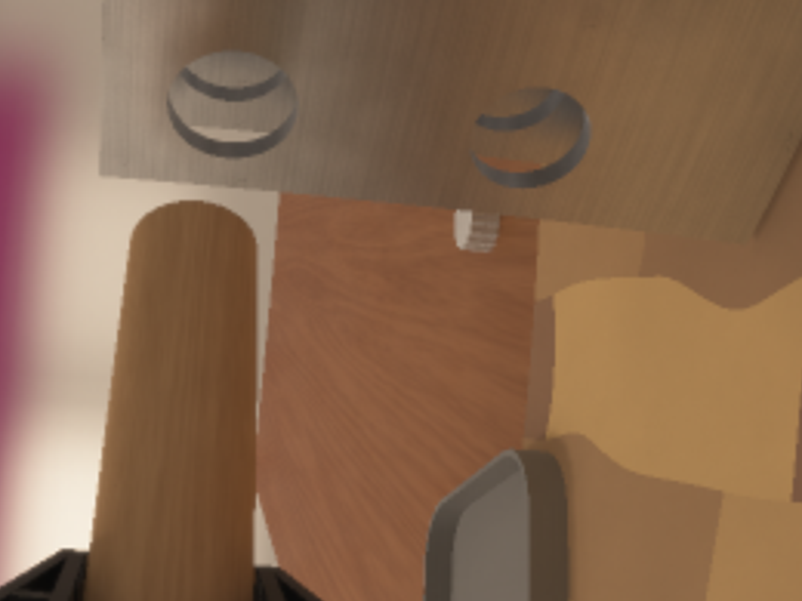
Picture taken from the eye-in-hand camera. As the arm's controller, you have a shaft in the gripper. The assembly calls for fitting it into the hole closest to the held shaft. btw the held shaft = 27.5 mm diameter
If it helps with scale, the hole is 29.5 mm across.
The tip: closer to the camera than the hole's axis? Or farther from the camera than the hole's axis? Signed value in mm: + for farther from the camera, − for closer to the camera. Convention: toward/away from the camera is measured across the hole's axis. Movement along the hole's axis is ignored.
17.8
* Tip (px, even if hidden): (193, 243)
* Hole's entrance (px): (232, 106)
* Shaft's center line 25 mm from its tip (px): (188, 327)
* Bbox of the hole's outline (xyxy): [167, 50, 298, 158]
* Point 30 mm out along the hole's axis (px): (230, 190)
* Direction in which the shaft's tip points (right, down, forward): [0.08, -0.72, 0.69]
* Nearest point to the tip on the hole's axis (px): (230, 180)
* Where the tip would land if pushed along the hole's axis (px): (198, 167)
